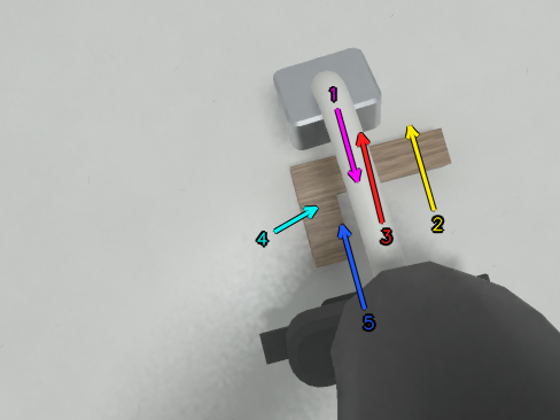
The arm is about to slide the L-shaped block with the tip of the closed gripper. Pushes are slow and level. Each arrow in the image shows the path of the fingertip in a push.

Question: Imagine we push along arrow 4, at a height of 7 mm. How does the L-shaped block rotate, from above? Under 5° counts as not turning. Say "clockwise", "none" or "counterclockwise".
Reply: none
